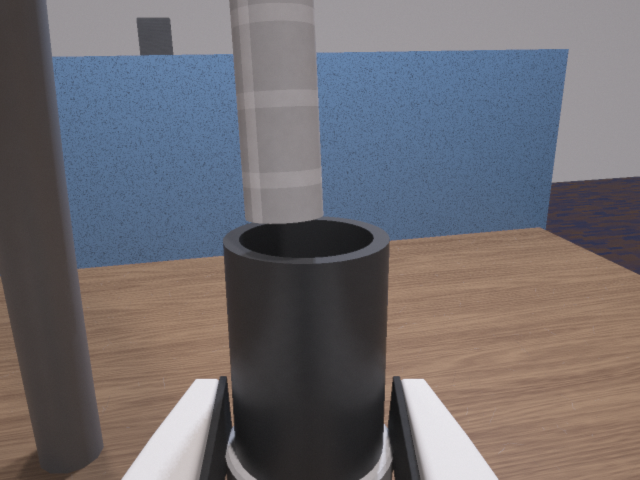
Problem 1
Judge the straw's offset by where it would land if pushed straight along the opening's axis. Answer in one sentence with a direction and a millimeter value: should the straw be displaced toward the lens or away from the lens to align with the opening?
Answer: It should be displaced 6 mm away from the lens.
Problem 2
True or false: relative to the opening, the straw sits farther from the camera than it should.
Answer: False
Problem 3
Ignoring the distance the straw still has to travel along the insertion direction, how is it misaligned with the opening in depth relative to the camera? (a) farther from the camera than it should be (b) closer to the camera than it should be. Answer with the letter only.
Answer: b
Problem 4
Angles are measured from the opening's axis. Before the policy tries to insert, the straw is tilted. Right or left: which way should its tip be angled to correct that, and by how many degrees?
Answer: Left, 2 degrees
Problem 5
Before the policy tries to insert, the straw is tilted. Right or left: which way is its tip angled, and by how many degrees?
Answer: Right, 2 degrees
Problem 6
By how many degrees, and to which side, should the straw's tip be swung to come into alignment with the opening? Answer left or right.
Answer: 2 degrees, left
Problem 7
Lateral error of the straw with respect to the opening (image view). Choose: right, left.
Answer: Left
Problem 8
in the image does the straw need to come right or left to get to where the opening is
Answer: right
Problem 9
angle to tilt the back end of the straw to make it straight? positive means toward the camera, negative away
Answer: +5°
